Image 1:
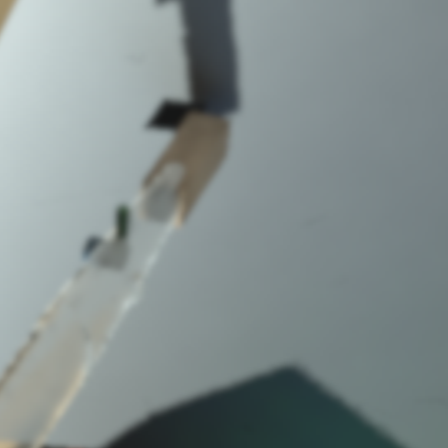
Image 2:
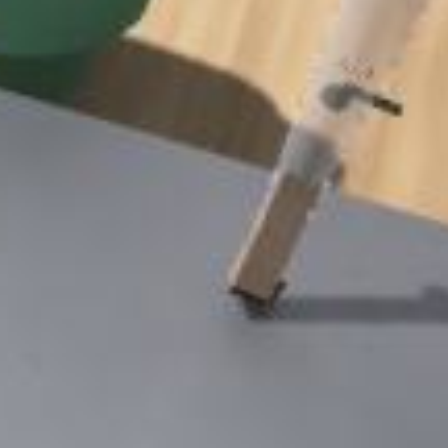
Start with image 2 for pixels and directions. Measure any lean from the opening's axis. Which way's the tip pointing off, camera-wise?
Toward the camera.

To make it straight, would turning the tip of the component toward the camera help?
No

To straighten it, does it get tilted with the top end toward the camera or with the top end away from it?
Top toward

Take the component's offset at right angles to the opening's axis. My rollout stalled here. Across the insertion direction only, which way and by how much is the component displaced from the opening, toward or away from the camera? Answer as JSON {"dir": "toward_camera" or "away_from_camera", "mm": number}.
{"dir": "toward_camera", "mm": 3}

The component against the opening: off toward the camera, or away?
toward the camera

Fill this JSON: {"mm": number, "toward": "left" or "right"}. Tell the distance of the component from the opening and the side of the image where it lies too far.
{"mm": 1, "toward": "left"}

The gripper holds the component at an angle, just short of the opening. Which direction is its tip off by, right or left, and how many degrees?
Left, 19 degrees

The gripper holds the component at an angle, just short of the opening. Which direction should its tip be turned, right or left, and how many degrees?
Right, 19 degrees

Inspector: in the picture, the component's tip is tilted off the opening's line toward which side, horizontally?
Left
